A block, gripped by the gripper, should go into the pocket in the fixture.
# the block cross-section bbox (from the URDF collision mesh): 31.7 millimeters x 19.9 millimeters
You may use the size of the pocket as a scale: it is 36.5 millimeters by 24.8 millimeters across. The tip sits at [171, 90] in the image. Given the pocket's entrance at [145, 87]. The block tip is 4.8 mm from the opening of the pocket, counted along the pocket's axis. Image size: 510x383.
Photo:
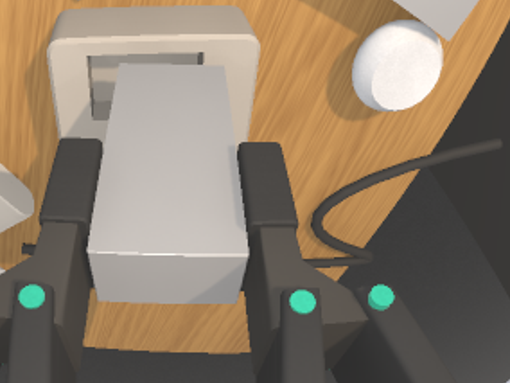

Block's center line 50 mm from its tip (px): [168, 215]
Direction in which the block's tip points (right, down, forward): [-0.01, -0.63, 0.78]
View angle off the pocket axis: 32°
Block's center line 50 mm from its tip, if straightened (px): [189, 208]
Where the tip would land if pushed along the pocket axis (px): [170, 82]
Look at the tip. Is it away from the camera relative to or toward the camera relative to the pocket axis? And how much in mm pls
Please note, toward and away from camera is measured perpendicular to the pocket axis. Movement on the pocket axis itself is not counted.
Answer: Toward, 0.8 mm
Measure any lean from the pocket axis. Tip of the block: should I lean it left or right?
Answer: Left.
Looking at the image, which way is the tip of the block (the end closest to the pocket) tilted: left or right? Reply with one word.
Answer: right
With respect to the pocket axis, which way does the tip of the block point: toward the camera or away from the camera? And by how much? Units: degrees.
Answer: Toward, 2°
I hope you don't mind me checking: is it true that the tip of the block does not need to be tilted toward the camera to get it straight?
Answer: Yes
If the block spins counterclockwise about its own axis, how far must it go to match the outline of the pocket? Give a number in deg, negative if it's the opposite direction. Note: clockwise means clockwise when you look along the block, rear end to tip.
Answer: 0
